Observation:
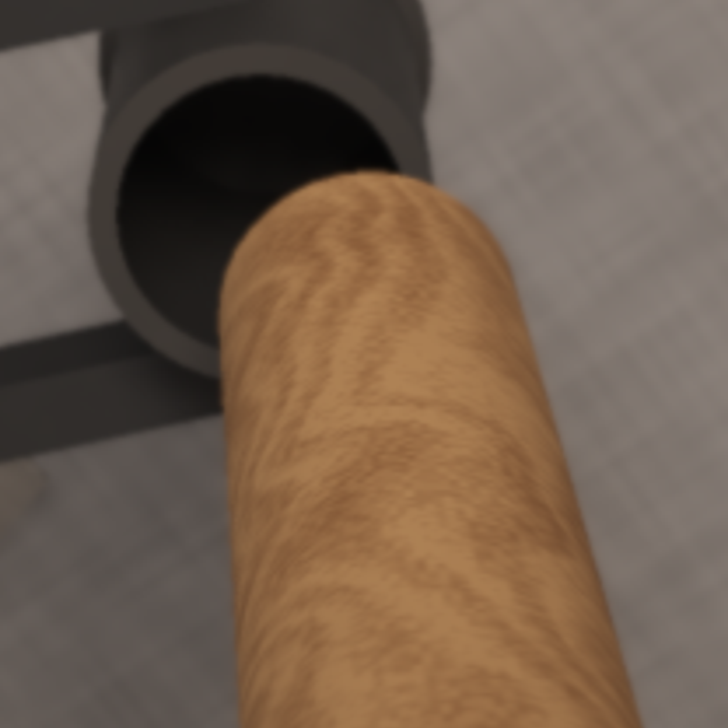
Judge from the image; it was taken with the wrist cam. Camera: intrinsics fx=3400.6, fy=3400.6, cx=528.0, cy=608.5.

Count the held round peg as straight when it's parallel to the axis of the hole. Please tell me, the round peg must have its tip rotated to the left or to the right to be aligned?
To the right.
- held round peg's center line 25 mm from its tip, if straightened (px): (378, 440)
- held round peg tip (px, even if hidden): (368, 310)

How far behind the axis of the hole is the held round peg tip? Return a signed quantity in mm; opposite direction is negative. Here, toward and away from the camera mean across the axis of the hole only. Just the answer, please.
3.0

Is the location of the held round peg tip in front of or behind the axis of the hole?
behind
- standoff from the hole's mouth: 11.8 mm
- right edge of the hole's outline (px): (408, 214)
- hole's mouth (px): (262, 217)
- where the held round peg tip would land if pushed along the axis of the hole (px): (364, 258)
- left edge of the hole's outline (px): (116, 220)

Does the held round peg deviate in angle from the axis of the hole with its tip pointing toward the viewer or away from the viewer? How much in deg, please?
3 degrees toward
